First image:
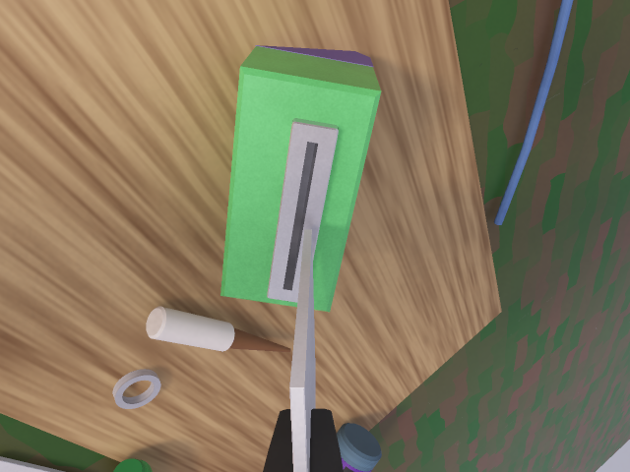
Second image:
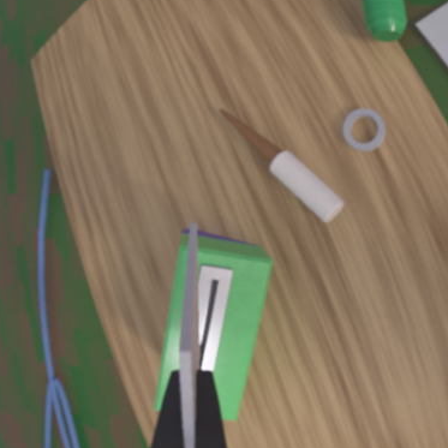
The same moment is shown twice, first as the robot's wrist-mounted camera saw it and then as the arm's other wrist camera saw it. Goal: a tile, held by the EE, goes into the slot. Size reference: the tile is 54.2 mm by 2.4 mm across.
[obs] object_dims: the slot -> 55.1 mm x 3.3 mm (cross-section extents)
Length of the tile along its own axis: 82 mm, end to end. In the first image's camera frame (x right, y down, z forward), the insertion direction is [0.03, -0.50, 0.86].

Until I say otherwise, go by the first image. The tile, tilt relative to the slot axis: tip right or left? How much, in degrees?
0.3 degrees left
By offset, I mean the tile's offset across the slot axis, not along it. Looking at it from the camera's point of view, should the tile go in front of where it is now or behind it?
front
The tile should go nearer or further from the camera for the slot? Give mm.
Nearer, 26.2 mm.
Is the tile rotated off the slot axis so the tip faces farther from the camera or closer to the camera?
farther
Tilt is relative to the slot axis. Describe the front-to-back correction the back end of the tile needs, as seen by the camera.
Leaning away from the camera
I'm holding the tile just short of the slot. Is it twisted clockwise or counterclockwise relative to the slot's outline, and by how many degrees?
Counterclockwise, 10.9 degrees.
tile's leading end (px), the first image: x=310, y=306
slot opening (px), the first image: x=299, y=222
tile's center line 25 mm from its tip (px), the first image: x=308, y=346
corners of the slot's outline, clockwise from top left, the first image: x=307, y=141, x=318, y=143, x=292, y=290, x=282, y=289
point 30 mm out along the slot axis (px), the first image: x=292, y=275
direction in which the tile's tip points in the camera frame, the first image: [0.01, -0.32, 0.95]
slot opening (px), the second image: x=204, y=338
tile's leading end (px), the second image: x=195, y=286
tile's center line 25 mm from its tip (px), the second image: x=194, y=319
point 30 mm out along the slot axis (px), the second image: x=206, y=369
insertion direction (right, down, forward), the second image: [-0.01, -0.13, 0.99]
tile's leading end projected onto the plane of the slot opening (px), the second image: x=195, y=280
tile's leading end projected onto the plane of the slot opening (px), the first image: x=311, y=289
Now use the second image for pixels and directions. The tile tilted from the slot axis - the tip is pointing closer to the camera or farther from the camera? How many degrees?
11.3 degrees closer
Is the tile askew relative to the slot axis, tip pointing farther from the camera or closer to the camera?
closer
